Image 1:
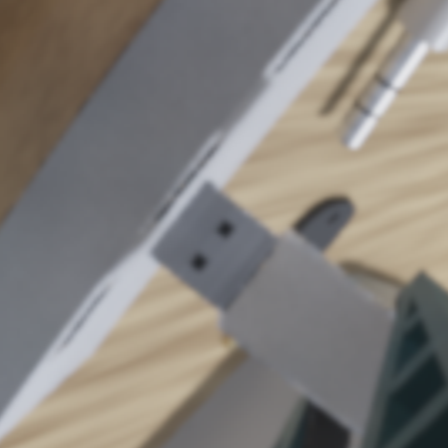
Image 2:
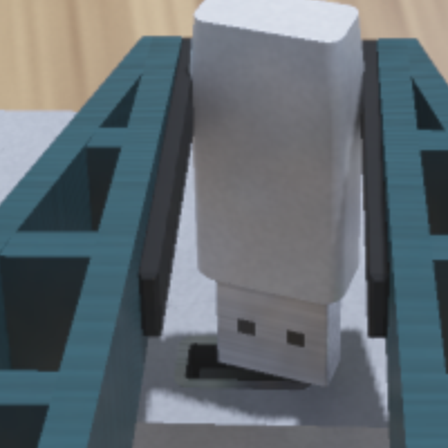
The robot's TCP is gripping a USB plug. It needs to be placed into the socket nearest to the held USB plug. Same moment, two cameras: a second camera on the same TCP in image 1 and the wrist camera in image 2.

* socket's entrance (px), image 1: (187, 183)
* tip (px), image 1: (177, 215)
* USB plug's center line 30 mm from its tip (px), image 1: (360, 360)
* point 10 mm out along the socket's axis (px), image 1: (247, 235)
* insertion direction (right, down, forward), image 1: [-0.76, -0.65, -0.08]
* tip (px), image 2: (279, 361)
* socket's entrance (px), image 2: (245, 362)
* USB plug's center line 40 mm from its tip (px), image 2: (276, 24)
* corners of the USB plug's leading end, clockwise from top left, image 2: (233, 334), (340, 360), (327, 389), (217, 362)
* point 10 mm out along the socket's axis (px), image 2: (241, 295)
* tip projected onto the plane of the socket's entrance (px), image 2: (279, 372)
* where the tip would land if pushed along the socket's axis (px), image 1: (167, 206)

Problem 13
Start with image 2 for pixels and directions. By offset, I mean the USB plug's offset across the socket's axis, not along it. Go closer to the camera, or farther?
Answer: Farther.

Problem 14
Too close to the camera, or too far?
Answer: Too close.

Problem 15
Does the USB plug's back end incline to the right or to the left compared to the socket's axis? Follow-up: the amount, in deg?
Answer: right, 1°

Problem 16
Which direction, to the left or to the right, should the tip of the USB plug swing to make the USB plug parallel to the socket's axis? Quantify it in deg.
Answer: right, 1°

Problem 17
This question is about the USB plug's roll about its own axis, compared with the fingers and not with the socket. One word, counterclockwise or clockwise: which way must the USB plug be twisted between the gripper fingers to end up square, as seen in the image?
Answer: counterclockwise

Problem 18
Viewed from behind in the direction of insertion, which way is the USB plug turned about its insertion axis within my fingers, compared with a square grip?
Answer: Clockwise

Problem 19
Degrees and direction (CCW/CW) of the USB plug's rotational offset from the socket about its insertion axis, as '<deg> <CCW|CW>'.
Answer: 16 CW

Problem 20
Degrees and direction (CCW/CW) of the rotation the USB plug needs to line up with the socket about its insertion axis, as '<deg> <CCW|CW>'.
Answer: 16 CCW

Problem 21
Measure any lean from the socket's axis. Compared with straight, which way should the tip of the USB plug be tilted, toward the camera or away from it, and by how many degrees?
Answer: Away from the camera, 7°

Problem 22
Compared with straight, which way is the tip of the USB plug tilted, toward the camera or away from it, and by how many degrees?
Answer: Toward the camera, 7°

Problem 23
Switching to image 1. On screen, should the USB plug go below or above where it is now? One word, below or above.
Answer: above

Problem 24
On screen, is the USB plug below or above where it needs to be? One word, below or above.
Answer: below
